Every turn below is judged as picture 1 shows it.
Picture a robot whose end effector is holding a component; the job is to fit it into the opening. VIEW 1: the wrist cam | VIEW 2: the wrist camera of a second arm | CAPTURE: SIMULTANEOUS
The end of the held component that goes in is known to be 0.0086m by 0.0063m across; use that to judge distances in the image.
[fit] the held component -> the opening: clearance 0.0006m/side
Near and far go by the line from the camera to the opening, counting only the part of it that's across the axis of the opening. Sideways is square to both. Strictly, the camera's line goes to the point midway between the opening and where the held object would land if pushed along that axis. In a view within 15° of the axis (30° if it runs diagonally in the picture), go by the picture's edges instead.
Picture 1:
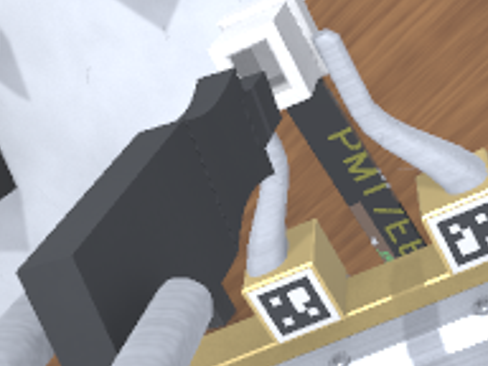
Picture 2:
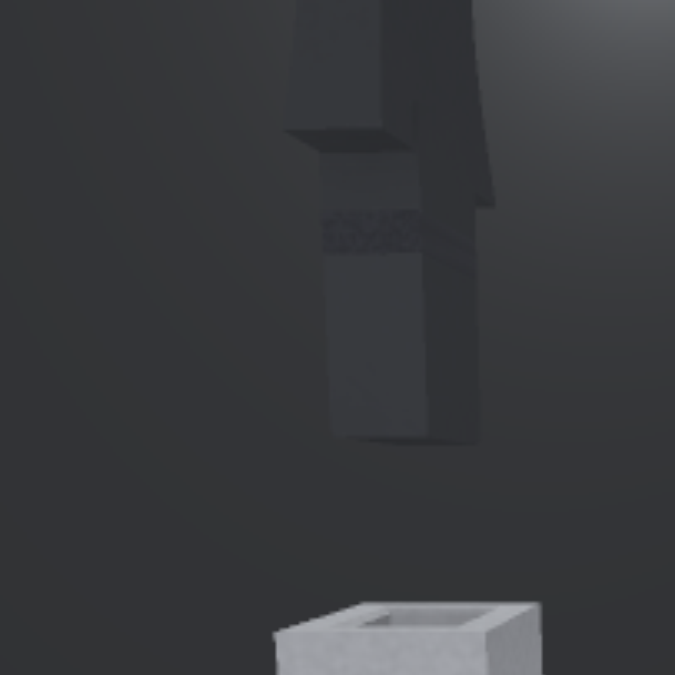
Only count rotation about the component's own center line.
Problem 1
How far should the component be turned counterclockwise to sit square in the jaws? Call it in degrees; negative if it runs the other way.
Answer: -18
